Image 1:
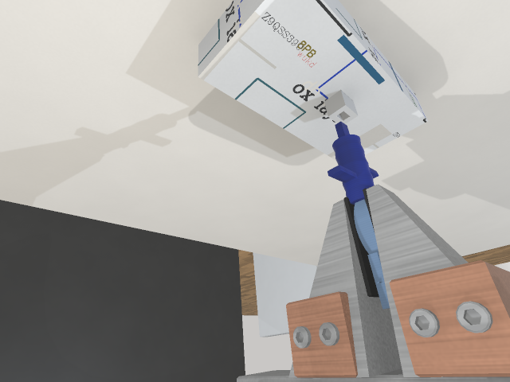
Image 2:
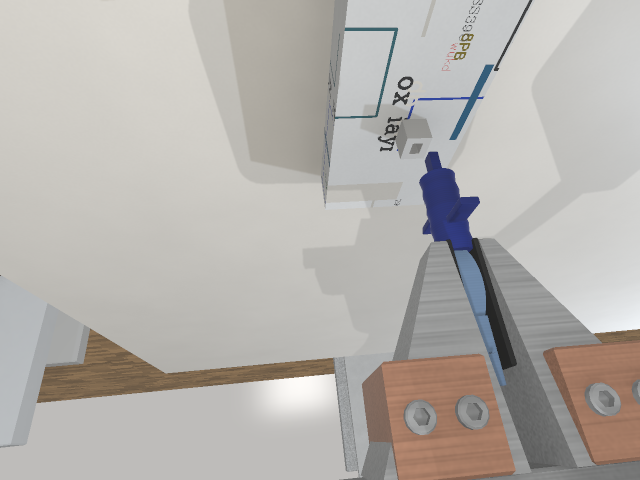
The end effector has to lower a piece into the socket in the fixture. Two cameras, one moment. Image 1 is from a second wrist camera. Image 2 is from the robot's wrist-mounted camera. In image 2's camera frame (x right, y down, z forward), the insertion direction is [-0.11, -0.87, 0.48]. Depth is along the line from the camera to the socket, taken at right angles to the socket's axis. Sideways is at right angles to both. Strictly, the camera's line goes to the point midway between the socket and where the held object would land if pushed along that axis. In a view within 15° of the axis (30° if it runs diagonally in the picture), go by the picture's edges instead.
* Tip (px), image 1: (340, 124)
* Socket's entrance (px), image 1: (343, 116)
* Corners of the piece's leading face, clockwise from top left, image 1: (334, 124), (340, 120), (346, 125), (340, 128)
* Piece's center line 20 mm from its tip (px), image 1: (357, 179)
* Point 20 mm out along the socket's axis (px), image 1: (357, 164)
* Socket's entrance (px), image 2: (415, 148)
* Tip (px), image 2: (430, 155)
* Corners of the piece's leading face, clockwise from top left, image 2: (428, 151), (437, 151), (433, 160), (424, 160)
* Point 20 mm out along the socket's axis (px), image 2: (433, 209)
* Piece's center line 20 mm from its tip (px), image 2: (448, 225)
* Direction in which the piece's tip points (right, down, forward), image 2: [-0.09, -0.90, 0.43]
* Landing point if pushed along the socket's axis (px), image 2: (424, 134)
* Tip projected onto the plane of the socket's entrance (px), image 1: (335, 107)
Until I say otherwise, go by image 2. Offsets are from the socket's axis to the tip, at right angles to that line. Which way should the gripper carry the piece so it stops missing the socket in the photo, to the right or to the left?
It should carry it to the left.
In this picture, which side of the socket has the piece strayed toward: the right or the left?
It has strayed toward the right.
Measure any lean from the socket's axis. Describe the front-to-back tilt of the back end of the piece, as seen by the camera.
Leaning away from the camera
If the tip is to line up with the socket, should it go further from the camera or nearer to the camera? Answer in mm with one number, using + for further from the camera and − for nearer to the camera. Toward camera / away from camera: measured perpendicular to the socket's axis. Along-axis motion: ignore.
5
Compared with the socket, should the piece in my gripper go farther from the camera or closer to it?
It should go farther from the camera.
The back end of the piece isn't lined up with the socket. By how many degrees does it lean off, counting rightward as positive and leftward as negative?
-2°
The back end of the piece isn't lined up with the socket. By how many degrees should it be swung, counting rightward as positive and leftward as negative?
+2°
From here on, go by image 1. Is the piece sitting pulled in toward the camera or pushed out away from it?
Pulled in toward the camera, 5 mm.
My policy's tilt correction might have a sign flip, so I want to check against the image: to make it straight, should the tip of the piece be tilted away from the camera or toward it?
The tip should be tilted away from the camera.
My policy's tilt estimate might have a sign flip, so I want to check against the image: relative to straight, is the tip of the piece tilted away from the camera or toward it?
The tip is tilted toward the camera.
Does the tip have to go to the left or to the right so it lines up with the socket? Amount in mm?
Right, 2 mm
